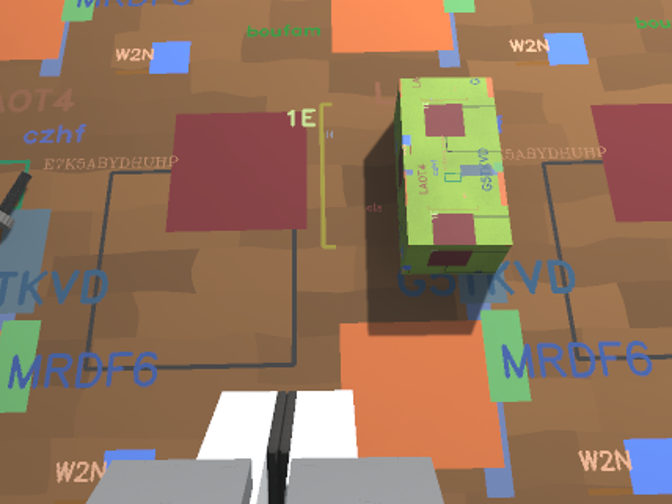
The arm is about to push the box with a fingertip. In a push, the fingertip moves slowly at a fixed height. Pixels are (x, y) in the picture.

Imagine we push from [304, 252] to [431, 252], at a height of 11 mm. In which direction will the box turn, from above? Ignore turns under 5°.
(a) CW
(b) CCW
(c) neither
b
